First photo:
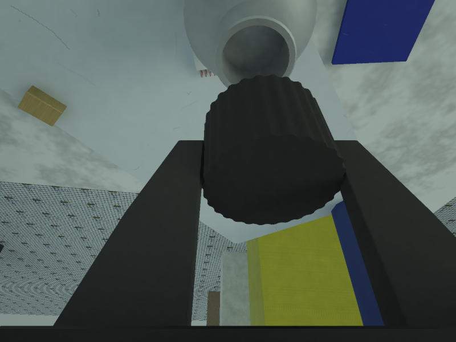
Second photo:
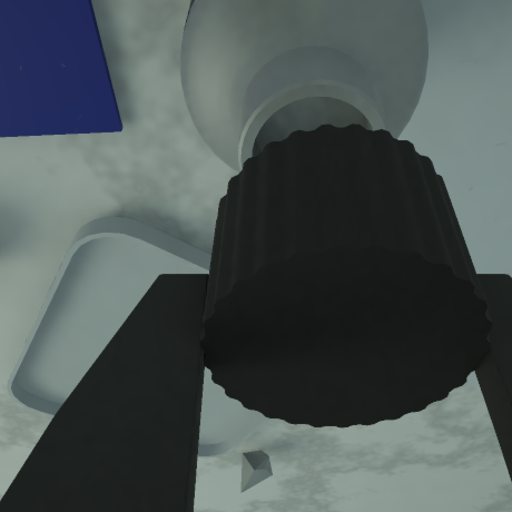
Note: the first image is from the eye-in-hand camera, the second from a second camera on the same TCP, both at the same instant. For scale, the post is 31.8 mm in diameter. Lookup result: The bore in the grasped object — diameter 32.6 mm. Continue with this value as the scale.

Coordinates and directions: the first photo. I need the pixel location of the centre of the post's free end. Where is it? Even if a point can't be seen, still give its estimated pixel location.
(255, 61)
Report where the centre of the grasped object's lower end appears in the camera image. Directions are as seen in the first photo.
(261, 127)
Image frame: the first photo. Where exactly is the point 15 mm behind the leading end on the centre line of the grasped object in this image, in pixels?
(267, 161)
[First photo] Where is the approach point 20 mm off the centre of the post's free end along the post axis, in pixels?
(259, 90)
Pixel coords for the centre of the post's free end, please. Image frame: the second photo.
(314, 158)
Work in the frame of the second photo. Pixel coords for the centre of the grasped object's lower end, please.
(330, 232)
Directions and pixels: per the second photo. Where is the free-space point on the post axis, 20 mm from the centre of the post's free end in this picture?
(322, 216)
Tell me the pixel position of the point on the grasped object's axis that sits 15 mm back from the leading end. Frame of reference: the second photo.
(336, 300)
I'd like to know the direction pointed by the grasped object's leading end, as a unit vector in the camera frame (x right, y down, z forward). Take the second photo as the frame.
[0.03, -0.76, 0.65]
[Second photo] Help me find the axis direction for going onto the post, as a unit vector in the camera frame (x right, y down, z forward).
[0.00, -0.75, 0.66]
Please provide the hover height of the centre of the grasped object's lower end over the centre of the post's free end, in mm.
32.3
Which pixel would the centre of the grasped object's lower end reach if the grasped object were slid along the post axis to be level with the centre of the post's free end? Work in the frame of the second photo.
(314, 132)
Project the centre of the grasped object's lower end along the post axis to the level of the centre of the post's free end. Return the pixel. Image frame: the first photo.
(254, 75)
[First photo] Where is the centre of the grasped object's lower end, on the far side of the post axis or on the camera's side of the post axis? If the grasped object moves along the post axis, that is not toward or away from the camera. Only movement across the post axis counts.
Far side
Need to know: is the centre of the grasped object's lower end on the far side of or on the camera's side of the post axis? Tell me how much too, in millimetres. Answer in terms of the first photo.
5.8 mm to the far side
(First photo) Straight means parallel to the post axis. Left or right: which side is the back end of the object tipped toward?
Right
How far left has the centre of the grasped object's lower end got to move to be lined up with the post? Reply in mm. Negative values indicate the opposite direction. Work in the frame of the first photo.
-0.9
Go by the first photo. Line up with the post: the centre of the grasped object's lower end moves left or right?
Right
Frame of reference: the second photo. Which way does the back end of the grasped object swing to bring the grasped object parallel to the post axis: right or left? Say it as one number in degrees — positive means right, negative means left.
+2
